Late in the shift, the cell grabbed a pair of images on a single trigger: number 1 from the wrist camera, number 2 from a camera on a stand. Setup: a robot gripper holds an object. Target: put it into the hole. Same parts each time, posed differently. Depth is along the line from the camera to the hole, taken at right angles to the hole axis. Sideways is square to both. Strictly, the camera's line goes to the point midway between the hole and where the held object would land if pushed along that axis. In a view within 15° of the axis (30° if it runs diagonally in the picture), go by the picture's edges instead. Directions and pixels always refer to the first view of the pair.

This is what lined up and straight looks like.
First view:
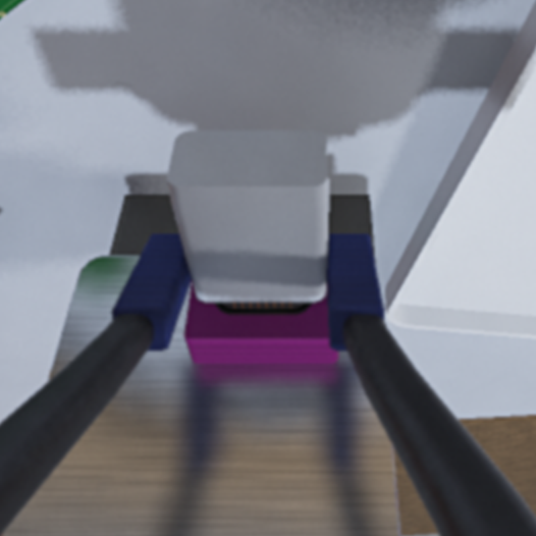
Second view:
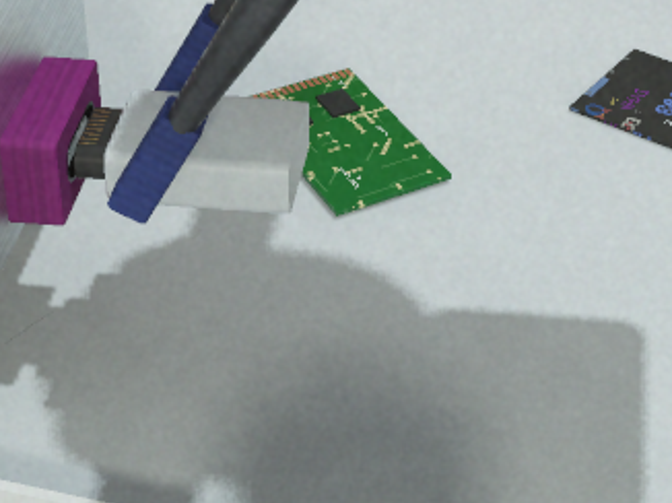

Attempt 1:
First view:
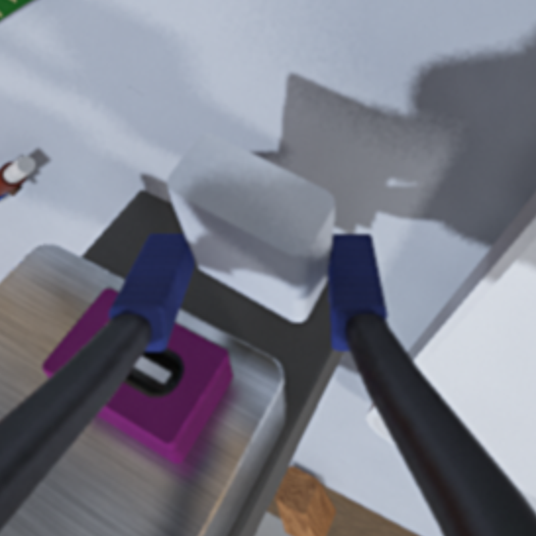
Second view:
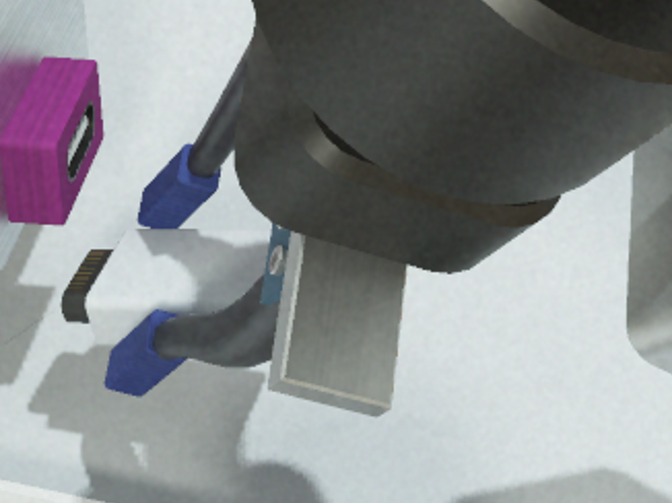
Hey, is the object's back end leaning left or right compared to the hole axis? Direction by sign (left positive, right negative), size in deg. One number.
3
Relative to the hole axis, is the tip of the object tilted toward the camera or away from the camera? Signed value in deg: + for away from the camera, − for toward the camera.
11
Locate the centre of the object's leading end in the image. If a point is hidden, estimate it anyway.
[263, 280]
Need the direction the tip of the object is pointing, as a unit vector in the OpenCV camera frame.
[-0.02, 0.54, 0.84]

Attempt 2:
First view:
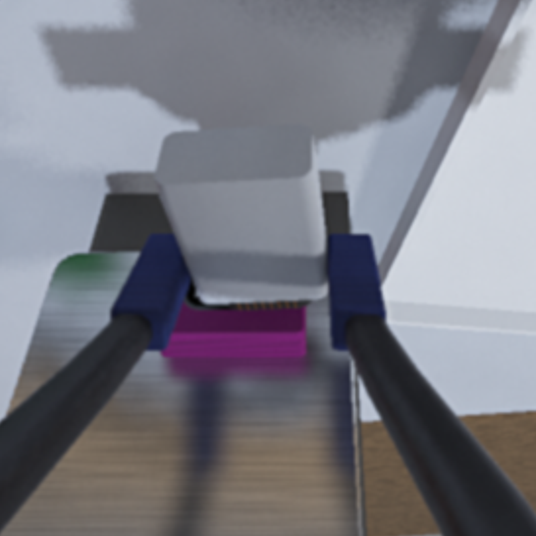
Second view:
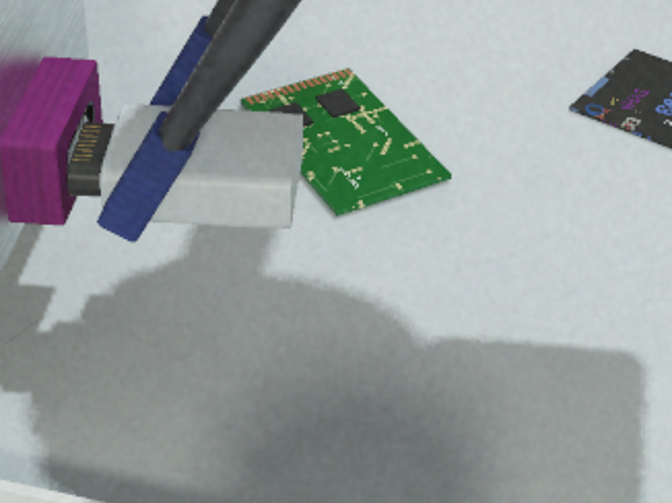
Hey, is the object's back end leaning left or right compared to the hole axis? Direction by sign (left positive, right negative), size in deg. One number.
3
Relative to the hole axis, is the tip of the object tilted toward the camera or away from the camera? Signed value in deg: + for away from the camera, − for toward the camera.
-3
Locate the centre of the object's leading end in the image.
[269, 293]
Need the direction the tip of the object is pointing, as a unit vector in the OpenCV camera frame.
[0.08, 0.72, 0.69]
